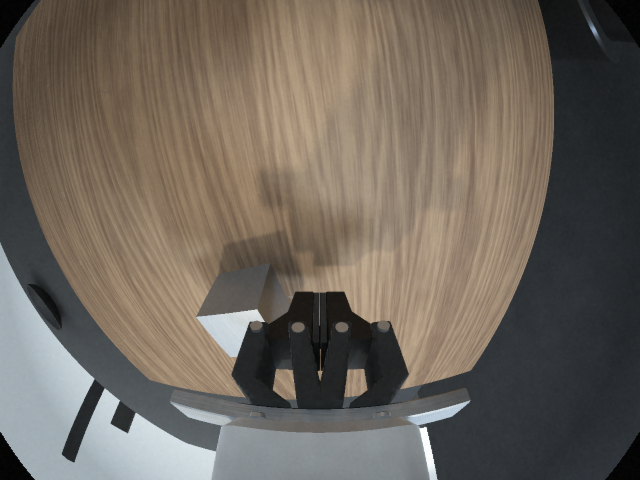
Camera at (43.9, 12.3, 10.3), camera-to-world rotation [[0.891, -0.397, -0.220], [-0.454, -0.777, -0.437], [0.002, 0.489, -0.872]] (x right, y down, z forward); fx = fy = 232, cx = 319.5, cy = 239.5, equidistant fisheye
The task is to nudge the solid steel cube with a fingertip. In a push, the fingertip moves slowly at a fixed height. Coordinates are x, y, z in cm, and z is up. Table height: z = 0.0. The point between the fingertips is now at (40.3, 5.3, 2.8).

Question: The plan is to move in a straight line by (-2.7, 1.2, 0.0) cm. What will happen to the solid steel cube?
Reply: It slides, and turns counterclockwise by about 15° (seen from above).
